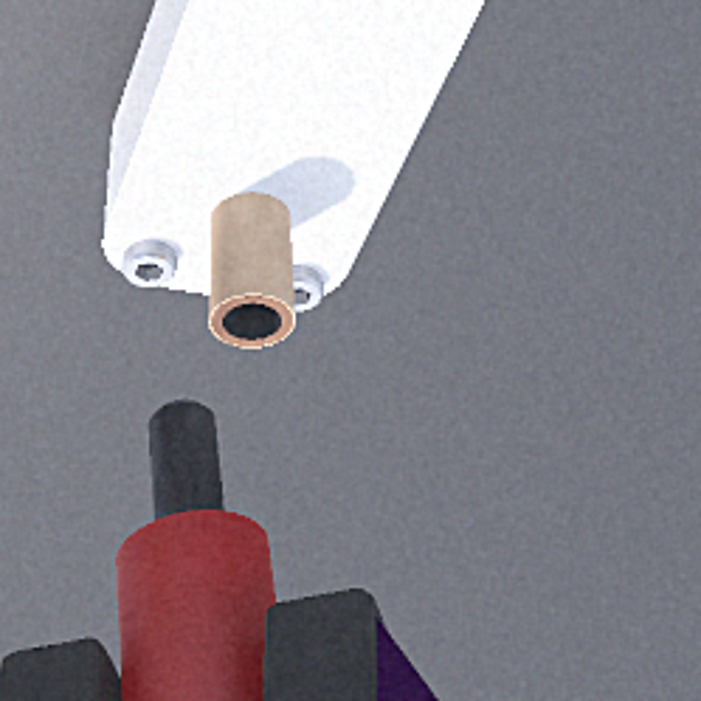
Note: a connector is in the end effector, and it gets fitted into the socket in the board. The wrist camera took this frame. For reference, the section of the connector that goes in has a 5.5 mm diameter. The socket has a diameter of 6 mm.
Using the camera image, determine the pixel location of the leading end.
(180, 412)

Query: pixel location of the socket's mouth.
(252, 321)

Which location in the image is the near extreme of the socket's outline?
(252, 302)

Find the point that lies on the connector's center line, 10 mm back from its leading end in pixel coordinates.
(191, 539)

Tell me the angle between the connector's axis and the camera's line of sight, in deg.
59

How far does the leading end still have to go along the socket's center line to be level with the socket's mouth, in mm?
20.4 mm

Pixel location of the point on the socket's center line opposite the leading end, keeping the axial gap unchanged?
(255, 532)

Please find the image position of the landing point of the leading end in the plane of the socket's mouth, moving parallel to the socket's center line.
(186, 202)

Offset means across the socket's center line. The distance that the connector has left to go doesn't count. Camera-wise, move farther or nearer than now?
Farther

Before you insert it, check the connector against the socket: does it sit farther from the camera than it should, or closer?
Closer

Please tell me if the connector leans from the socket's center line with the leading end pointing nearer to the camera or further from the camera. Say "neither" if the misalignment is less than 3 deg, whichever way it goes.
neither

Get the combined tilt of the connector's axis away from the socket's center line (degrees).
6
